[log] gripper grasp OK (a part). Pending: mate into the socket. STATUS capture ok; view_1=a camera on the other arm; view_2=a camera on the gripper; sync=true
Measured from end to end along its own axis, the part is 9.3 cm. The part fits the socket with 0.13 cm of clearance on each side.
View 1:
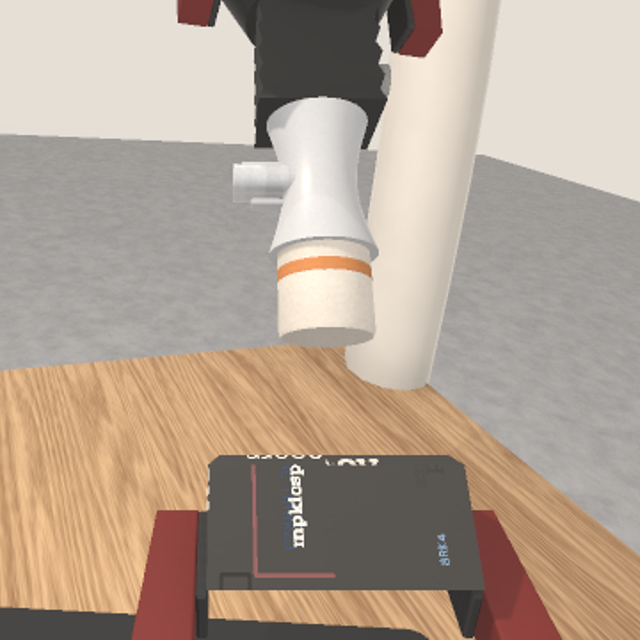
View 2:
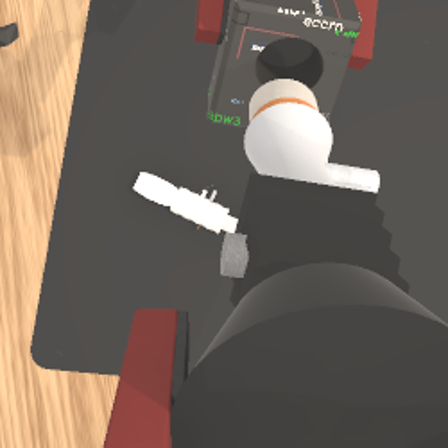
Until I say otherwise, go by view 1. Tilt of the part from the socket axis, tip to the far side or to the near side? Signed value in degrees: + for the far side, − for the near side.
6

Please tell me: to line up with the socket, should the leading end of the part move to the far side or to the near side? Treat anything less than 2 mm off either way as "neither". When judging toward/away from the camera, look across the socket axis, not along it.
neither

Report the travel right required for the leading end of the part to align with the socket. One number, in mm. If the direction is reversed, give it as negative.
-4.6

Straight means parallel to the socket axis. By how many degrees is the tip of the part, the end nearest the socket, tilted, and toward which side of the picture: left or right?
2° to the left

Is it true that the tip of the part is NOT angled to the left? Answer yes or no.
no
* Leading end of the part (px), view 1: (327, 337)
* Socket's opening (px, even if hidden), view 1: (311, 470)
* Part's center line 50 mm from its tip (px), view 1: (316, 118)
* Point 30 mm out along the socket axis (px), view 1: (302, 312)
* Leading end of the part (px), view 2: (282, 107)
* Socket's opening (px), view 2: (289, 67)
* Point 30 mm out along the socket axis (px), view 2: (298, 127)
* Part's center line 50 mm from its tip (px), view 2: (303, 229)
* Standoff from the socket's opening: 24.3 mm
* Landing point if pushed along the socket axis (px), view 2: (276, 60)
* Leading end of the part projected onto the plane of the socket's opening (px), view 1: (337, 469)

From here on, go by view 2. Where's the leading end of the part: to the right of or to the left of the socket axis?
Left

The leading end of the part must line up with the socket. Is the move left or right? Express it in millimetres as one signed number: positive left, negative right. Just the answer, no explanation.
-3.6

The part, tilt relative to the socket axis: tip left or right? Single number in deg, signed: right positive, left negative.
-1
